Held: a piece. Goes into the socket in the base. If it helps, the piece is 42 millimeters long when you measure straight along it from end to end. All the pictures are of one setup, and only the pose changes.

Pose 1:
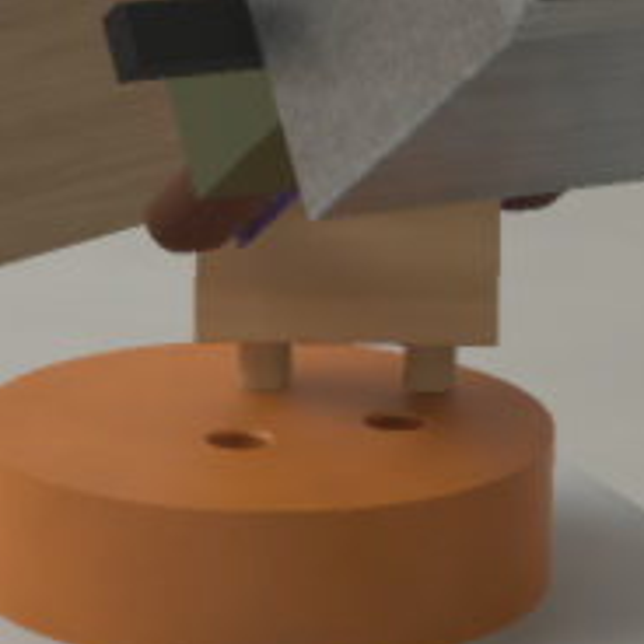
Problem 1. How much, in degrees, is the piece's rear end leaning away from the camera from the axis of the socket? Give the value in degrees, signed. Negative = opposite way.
0
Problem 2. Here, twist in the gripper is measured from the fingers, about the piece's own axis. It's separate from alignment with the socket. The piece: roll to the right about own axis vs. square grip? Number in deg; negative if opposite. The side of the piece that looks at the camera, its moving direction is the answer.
-32
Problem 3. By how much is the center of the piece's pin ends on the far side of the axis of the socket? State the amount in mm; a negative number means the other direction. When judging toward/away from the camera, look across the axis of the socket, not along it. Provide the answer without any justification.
19
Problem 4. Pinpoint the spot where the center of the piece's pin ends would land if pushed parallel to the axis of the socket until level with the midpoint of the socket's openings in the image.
(347, 390)

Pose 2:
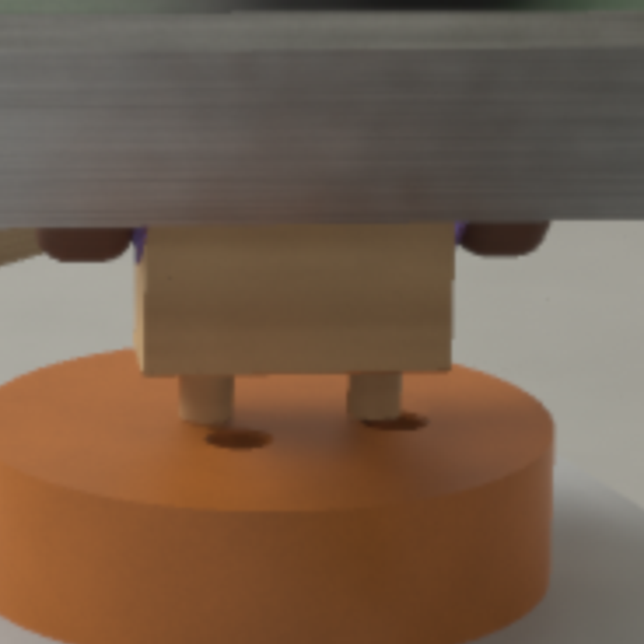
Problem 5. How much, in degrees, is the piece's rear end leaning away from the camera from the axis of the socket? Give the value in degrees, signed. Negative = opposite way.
0
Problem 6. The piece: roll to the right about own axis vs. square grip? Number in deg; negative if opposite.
0
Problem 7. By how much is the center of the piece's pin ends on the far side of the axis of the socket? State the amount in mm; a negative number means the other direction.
5
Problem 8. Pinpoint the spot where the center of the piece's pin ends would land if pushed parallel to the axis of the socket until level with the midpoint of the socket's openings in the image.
(290, 418)
